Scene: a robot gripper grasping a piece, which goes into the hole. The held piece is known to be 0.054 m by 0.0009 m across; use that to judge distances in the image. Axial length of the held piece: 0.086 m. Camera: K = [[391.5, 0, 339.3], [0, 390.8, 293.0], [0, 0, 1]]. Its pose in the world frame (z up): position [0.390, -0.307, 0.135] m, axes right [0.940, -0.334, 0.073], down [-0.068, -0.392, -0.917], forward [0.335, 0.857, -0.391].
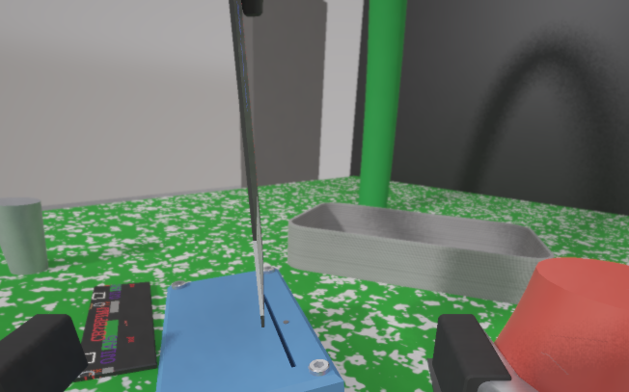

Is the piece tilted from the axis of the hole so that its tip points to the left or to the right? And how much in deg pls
Left, 2.7°

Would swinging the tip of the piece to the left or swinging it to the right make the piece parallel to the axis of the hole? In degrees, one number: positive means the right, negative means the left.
+2.7

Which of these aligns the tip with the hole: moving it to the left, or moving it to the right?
Right

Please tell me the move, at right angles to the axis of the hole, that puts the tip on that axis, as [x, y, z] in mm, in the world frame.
[2.5, -0.1, 0.3]

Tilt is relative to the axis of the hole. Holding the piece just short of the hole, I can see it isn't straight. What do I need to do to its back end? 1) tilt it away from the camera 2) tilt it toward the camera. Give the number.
1

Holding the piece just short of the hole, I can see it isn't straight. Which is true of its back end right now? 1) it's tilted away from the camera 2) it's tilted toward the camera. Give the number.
2

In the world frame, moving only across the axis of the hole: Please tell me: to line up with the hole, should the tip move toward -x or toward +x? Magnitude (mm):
+x, 2.5 mm

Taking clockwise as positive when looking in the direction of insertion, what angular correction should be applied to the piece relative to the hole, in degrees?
-9.5°

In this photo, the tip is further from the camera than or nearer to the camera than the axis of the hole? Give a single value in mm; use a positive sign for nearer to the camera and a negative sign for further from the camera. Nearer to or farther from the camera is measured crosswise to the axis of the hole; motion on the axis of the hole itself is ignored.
+0.2
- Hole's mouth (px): (276, 324)
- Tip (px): (262, 281)
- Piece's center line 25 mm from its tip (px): (255, 209)
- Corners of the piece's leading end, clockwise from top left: (260, 250), (263, 250), (264, 324), (261, 325)
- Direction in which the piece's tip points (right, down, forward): [-0.02, 0.86, 0.51]

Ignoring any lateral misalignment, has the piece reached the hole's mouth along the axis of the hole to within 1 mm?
No
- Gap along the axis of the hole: 17.2 mm
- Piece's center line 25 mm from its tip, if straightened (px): (251, 207)
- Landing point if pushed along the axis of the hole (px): (268, 325)
